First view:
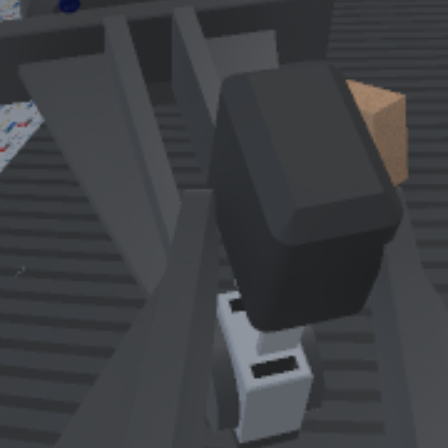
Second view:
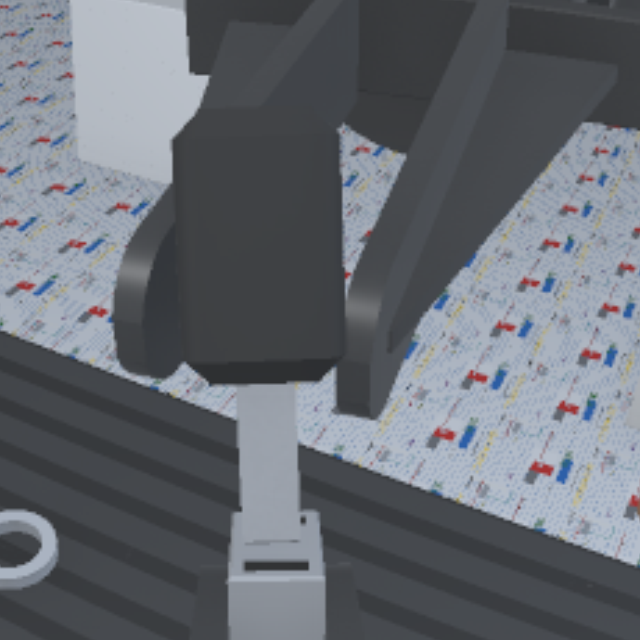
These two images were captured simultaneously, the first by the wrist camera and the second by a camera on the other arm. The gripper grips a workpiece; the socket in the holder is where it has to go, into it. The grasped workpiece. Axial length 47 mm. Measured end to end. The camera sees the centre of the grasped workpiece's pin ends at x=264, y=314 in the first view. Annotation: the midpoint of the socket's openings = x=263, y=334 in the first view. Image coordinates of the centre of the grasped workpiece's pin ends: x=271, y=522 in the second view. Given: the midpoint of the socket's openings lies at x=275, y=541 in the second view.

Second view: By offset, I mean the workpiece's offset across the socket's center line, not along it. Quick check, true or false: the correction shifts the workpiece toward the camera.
False

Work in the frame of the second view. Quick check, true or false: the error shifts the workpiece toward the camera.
True

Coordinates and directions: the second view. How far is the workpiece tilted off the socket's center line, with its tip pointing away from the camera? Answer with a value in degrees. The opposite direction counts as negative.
-5

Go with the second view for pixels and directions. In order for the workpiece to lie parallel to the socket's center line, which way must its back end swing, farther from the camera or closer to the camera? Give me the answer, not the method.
Closer

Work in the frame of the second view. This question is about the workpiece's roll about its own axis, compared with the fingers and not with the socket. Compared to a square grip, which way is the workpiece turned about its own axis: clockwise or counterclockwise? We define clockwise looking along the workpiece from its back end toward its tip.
Counterclockwise

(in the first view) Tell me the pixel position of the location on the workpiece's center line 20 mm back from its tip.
x=282, y=248

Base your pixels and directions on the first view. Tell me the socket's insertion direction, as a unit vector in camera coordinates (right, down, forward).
[-0.09, 0.76, 0.65]

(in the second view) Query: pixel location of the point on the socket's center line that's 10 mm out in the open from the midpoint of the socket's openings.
x=274, y=463

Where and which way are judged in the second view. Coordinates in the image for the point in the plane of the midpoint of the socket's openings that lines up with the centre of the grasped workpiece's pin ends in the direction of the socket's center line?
x=272, y=548

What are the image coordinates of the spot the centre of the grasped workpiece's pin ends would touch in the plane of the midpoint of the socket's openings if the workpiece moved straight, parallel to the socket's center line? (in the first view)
x=262, y=324
